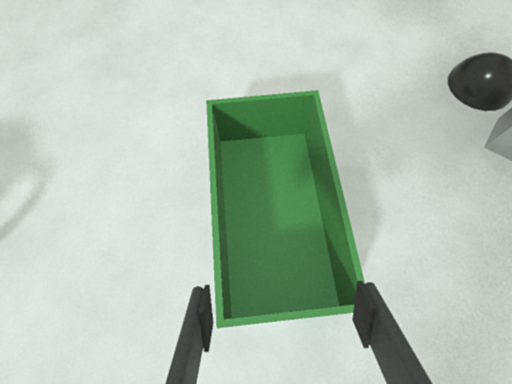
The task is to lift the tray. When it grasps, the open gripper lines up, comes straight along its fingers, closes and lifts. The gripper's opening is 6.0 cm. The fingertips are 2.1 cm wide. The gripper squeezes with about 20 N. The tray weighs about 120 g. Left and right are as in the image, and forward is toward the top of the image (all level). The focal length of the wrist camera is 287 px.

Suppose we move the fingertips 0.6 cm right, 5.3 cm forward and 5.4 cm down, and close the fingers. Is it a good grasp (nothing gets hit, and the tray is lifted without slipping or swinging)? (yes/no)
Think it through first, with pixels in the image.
Open fingertips: [237, 221] and [327, 219]
Their height above the table: 3.7 cm
Way in: a finger hits the tray at [352, 258].
Answer: no

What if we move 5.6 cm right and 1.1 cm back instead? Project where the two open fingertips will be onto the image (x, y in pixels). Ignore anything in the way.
[348, 332] and [496, 328]

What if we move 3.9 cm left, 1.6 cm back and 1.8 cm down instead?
[131, 341] and [261, 338]

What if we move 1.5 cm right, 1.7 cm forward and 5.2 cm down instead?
[250, 277] and [348, 274]

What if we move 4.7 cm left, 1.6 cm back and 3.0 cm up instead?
[40, 357] and [237, 353]

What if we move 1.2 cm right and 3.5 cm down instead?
[245, 306] and [357, 303]

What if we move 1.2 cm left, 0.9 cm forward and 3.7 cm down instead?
[202, 288] and [310, 285]

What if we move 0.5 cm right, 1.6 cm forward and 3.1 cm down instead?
[231, 273] and [341, 270]

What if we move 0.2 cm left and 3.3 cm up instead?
[189, 300] and [378, 295]
